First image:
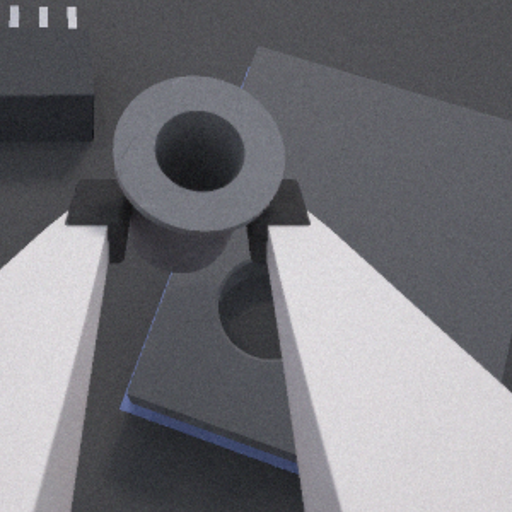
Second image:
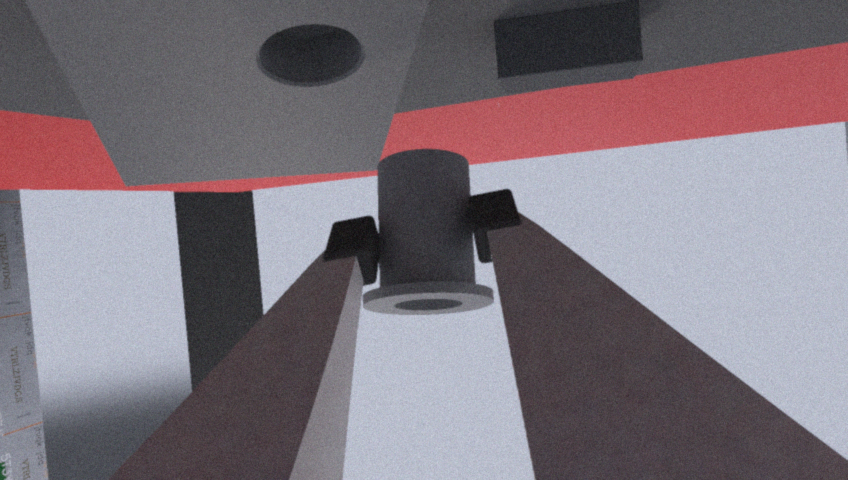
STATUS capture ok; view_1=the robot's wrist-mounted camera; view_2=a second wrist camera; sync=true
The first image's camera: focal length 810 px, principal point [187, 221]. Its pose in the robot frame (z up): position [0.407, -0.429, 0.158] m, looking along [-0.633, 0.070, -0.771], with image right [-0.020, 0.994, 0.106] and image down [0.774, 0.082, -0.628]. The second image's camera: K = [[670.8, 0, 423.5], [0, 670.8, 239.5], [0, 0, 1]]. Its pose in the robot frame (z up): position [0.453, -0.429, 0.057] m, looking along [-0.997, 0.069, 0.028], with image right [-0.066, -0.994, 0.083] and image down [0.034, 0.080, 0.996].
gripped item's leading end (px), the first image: [178, 223]
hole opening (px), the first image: [269, 307]
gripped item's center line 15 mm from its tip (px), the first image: [188, 188]
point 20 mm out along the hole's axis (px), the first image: [279, 279]
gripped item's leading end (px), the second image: [423, 166]
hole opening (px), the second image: [311, 57]
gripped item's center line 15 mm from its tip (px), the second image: [425, 237]
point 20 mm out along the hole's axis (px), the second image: [322, 145]
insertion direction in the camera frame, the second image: [-0.16, -0.94, 0.30]
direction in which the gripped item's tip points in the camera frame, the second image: [-0.04, -0.97, 0.26]
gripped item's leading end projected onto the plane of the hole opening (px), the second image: [405, 62]
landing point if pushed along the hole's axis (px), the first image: [180, 265]
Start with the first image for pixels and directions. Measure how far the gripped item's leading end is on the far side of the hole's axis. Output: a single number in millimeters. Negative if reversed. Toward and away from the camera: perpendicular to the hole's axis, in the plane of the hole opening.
6.3
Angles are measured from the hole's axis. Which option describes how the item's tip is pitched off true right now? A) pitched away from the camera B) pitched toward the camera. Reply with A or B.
B
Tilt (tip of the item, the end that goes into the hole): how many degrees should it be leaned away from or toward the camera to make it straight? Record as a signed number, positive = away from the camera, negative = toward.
2°
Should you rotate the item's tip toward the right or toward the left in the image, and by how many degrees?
Toward the right, 7°
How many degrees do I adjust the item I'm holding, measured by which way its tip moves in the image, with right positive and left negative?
7°
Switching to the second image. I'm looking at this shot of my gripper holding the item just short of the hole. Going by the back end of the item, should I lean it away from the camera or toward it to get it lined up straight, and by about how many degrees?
Toward the camera, 3°
